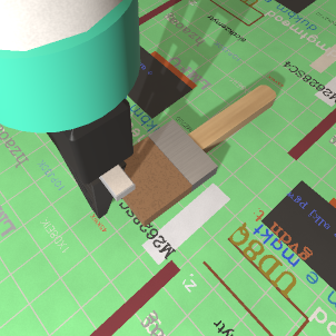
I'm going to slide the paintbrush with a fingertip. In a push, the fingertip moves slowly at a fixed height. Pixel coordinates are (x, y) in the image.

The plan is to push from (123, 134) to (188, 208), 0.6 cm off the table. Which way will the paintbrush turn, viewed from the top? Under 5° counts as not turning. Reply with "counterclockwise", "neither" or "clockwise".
counterclockwise
